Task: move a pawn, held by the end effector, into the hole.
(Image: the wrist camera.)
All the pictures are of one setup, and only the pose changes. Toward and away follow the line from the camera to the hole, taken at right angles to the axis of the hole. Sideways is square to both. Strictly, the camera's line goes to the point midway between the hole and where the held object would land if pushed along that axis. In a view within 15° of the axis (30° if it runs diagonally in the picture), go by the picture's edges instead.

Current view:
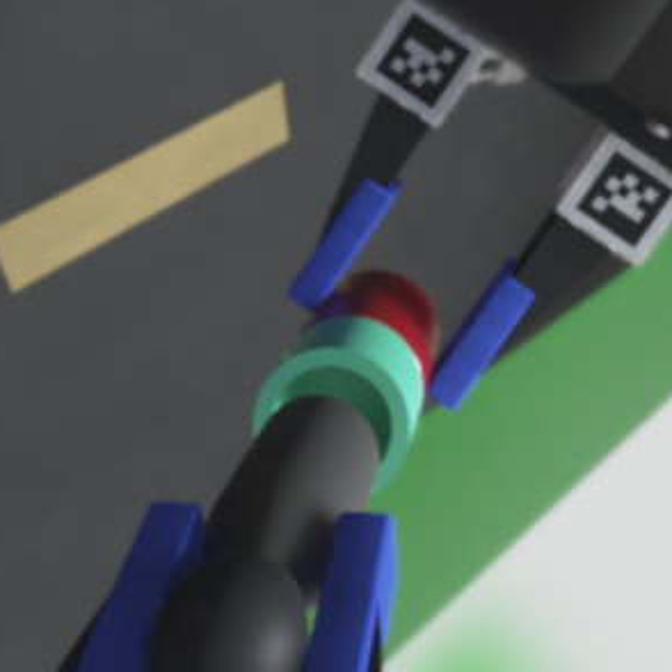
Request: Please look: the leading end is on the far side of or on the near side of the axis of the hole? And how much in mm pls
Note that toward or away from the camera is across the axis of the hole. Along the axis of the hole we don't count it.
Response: 0 mm

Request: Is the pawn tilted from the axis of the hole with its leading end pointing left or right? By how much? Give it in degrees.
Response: 0°
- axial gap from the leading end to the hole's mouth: 8 mm

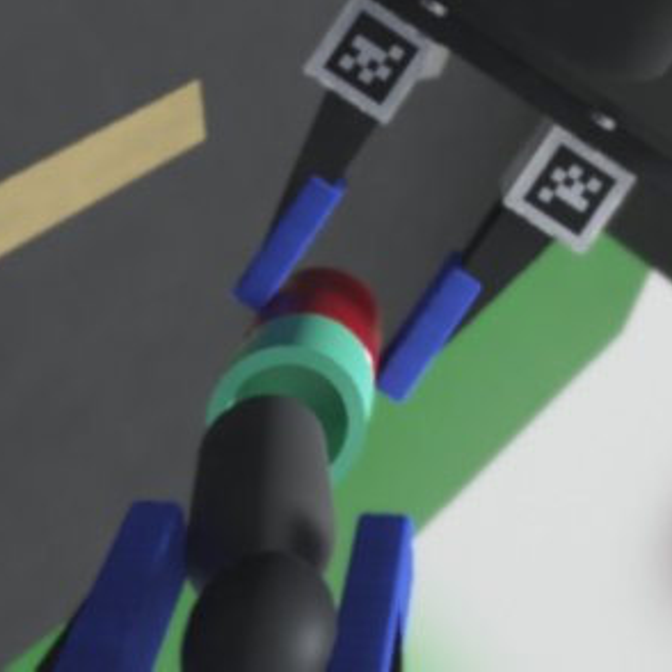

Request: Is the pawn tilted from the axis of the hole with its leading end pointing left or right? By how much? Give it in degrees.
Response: left, 10°
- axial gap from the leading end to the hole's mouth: 9 mm
